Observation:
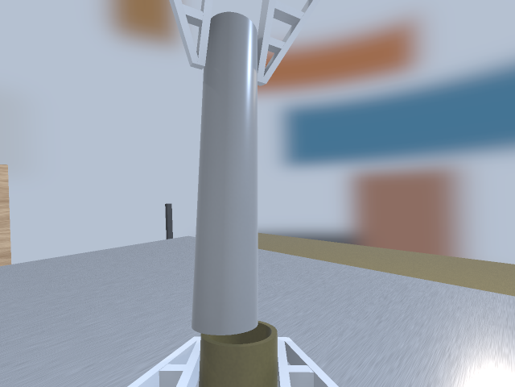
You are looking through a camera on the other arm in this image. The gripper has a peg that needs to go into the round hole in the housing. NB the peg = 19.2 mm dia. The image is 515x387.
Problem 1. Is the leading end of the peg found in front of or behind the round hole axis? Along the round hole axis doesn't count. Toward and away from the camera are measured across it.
in front

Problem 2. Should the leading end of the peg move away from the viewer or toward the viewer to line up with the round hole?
away

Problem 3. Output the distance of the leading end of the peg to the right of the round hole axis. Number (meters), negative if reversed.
-0.0043

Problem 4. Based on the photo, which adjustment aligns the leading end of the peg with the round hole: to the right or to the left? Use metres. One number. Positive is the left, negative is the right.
-0.0043

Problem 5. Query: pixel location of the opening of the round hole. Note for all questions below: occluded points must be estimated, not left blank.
[239, 330]

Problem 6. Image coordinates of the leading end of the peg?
[225, 323]

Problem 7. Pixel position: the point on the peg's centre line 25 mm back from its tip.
[227, 237]

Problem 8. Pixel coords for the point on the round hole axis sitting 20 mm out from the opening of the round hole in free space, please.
[240, 262]

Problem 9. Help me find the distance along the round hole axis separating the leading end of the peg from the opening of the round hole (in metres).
0.0029

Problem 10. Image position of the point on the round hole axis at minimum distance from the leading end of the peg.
[239, 320]

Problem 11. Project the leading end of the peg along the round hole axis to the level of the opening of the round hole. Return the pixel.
[224, 334]

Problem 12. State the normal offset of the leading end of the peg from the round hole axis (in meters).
0.0050
